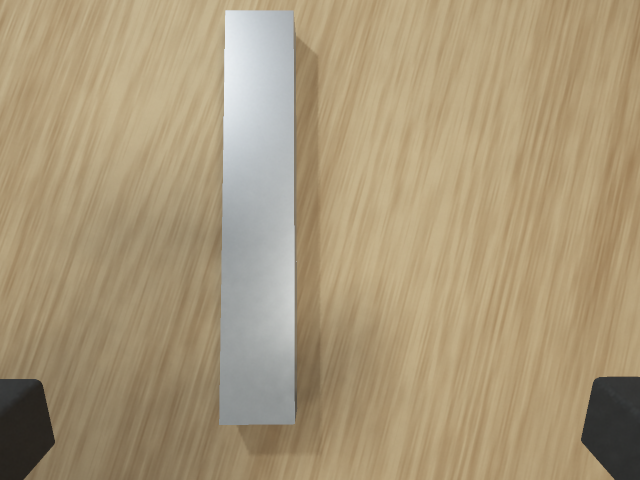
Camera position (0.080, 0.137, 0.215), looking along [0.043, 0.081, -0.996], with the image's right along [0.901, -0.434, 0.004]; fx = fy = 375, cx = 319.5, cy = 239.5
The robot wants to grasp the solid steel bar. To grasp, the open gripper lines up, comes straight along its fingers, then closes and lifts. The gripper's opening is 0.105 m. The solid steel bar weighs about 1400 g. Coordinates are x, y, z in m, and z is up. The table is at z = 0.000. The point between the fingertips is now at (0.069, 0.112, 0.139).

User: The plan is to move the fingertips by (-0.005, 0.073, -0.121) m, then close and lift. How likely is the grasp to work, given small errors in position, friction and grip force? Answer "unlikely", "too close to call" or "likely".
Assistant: too close to call
